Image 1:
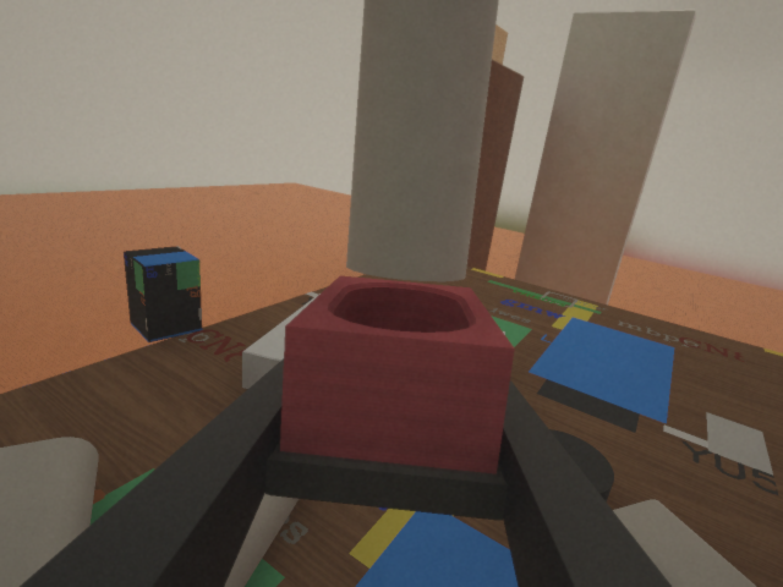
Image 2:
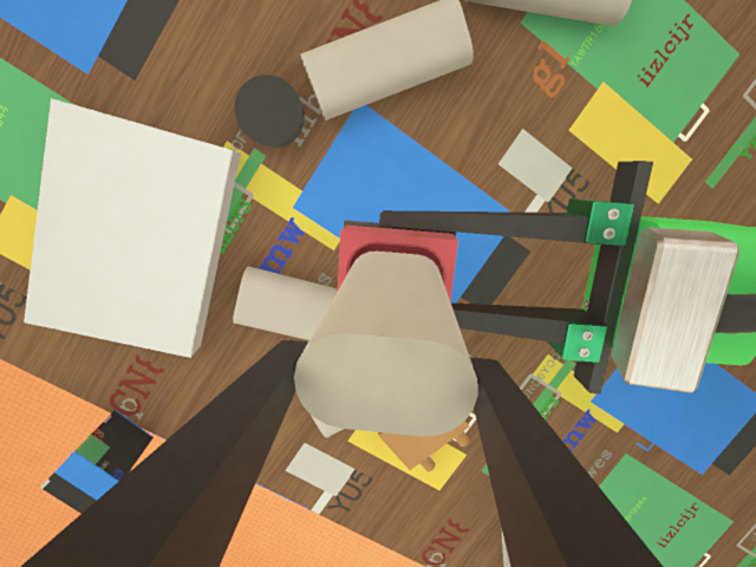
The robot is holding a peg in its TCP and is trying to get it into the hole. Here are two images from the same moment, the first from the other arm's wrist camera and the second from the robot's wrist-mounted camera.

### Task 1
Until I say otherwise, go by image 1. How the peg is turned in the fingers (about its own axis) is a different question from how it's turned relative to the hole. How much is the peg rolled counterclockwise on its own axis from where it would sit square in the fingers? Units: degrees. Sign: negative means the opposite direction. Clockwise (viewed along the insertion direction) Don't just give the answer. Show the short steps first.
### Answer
Across its tip, its midline runs from (352, 259) to (460, 269)
Square in the fingers, that would run from (352, 259) to (460, 269)
So it's rolled about 0°
Answer: 0
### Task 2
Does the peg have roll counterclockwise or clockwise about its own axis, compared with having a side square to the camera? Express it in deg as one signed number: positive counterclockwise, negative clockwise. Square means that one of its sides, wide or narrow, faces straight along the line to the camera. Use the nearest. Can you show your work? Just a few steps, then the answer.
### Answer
Across its tip, its midline runs from (352, 259) to (460, 269)
Square to the camera, that would run from (352, 259) to (460, 269)
So it's rolled about 0°
Answer: 0
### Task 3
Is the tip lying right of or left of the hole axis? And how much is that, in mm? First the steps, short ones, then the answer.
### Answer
Tip at (406, 264), hole at (402, 301)
Gap along the axis ≈ 7.2 mm
Pushed straight in, it lands at (402, 301)
Its miss has a component of 0.0 px left
Scale that way ≈ 5.19 px/mm
Offset = 0.0 / 5.19 = 0.0 mm
Answer: 0.0 mm
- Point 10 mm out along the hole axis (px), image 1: (407, 250)
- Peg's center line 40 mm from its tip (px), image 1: (428, 34)
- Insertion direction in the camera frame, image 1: [-0.09, 0.98, 0.19]
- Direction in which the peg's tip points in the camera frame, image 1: [-0.09, 0.98, 0.19]
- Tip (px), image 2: (395, 278)
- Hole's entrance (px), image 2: (395, 274)
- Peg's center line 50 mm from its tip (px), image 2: (391, 320)
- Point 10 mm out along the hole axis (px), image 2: (395, 280)
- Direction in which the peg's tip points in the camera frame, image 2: [0.06, -0.25, 0.97]
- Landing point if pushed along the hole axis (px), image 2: (395, 274)
